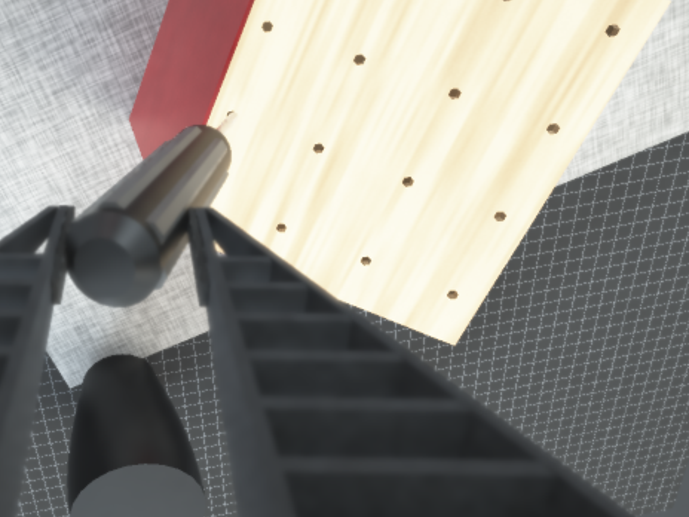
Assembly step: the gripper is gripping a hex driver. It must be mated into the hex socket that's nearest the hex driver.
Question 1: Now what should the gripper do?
Tilt the hex driver's tail end 5° right and 2° toward the bottom of the picture, pivoting on its tip. Twist it 17° clockwise, as seen from its tail end. Shift the hex driver 1 mm left and 2 mm toward the bottom of the picture. Then push it straight in.

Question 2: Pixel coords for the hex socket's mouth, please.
[231, 115]

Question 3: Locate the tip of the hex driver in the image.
[234, 116]

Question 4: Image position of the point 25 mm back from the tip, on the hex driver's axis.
[221, 131]

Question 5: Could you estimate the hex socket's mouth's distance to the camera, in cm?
21.8 cm

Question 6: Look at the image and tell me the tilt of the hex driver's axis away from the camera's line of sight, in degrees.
13

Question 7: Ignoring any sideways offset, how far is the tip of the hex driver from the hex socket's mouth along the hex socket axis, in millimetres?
Hard to tell when looking along the axis: about 0 to 14 mm. A look from the side would settle it.

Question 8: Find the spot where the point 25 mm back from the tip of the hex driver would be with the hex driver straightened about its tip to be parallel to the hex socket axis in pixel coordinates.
[228, 135]

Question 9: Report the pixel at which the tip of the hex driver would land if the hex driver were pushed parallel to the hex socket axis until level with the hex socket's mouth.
[235, 111]
